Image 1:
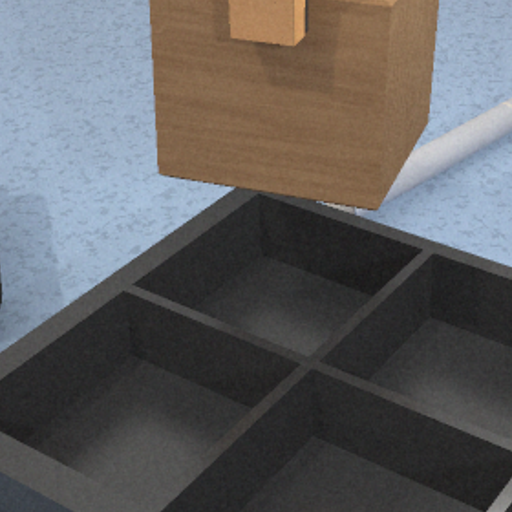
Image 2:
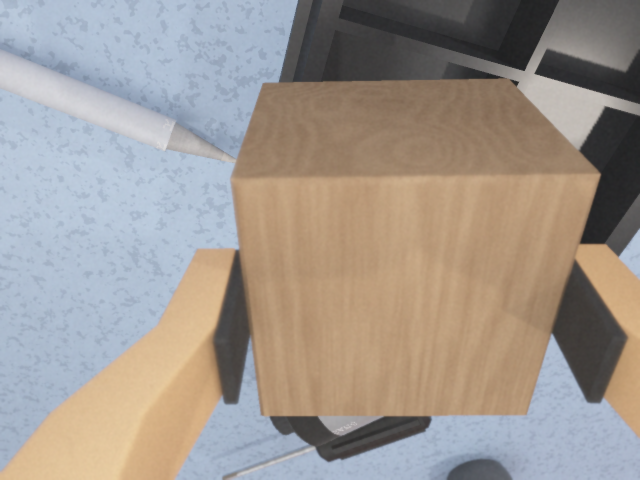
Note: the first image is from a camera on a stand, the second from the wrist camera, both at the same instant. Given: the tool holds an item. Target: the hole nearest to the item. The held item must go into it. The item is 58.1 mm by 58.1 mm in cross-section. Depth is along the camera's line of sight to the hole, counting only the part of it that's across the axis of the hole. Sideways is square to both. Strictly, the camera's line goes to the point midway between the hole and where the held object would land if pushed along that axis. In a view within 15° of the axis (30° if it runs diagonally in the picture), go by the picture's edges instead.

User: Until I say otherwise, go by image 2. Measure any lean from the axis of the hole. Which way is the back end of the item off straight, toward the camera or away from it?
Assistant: Toward the camera, by 2.8°.

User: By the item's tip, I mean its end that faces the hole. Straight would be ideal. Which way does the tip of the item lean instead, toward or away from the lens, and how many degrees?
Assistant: Away from the lens, 2.8°

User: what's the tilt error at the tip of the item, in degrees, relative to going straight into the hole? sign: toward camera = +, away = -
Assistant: -2.8°

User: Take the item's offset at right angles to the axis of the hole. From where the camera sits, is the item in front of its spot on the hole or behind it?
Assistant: in front

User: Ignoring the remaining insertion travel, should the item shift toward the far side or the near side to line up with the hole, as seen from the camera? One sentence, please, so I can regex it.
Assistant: It should shift toward the far side.

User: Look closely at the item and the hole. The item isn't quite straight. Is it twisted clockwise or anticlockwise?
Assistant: anticlockwise

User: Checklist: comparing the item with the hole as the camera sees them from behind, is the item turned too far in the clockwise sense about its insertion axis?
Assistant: No

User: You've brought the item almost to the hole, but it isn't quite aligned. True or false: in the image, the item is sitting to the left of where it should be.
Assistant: True

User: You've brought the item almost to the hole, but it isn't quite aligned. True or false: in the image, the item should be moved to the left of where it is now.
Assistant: False

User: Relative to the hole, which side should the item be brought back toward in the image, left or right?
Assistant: Right

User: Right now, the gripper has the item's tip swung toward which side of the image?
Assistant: Right

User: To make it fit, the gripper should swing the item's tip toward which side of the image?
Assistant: Left
